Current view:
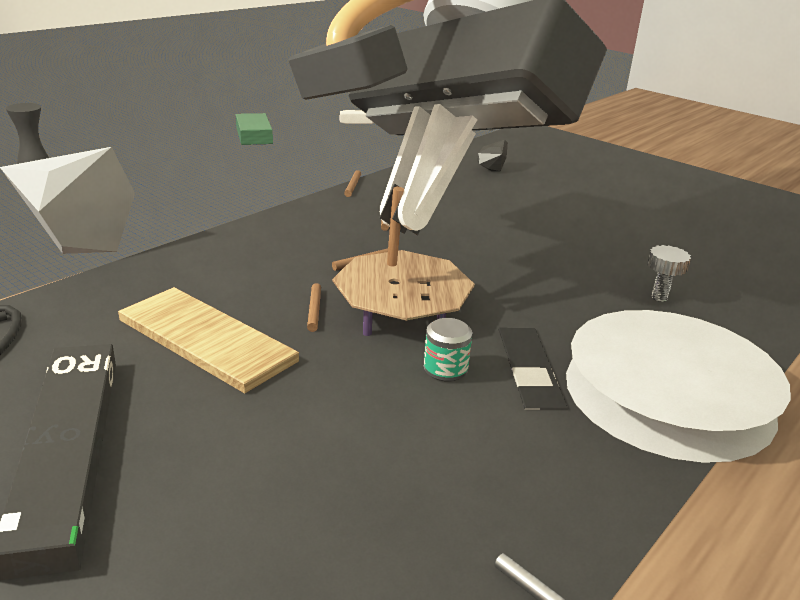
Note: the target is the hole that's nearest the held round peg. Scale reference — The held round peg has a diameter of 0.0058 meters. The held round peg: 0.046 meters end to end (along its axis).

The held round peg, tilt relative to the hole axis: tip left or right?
left
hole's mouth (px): x=394, y=281
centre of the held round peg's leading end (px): x=391, y=263
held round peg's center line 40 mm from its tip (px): x=397, y=199
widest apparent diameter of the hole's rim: 12 px
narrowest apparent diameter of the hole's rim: 6 px
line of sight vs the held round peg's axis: 61°
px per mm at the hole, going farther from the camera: 0.8
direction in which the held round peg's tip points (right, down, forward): [-0.08, 0.85, 0.53]
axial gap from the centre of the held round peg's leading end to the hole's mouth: 12 mm
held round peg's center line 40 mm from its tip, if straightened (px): x=395, y=197
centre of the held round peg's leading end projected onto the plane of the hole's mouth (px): x=390, y=282
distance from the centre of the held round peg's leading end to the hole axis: 3 mm
